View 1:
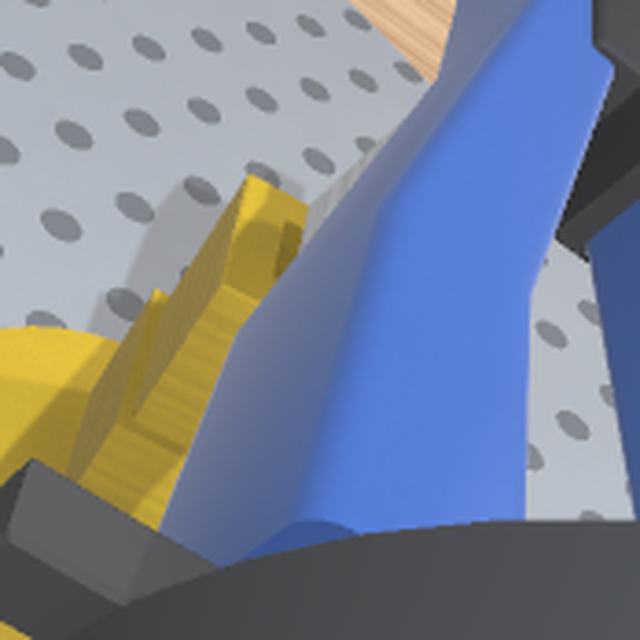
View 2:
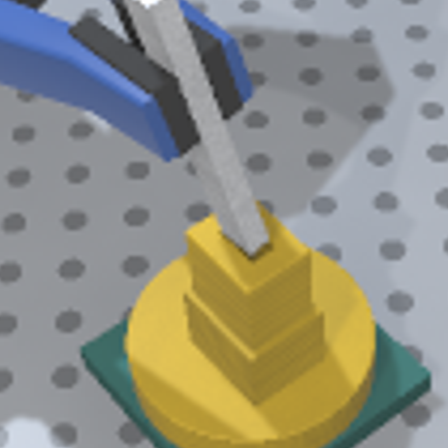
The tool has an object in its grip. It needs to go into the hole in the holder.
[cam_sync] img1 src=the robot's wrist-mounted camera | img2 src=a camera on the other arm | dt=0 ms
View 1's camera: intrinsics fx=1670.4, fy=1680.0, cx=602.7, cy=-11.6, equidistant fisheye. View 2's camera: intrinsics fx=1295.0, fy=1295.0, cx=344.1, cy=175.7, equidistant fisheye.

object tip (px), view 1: [321, 248]
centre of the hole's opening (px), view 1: [306, 262]
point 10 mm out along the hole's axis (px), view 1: [344, 206]
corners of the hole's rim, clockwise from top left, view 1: [285, 219], [337, 246], [328, 306], [272, 278]
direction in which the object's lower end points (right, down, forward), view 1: [-0.69, 0.61, 0.39]
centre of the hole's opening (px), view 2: [247, 240]
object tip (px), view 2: [245, 235]
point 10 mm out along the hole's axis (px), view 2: [245, 214]
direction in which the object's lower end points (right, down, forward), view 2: [0.20, 0.65, 0.73]
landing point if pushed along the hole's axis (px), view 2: [246, 242]
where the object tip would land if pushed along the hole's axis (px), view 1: [311, 263]
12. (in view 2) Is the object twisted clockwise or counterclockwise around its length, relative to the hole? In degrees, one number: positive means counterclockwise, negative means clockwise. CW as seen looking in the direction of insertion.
2
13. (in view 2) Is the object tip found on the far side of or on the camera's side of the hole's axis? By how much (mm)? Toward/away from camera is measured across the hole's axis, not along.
0.7 mm to the camera's side
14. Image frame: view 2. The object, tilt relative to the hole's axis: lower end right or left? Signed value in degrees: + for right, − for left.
12
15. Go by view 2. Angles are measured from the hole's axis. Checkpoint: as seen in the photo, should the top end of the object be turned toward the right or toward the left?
right
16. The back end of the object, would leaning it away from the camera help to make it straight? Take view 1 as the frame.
Yes
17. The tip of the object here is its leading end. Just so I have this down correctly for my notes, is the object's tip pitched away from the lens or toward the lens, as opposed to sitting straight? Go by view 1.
Away
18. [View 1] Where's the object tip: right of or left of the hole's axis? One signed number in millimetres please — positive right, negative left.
0.7
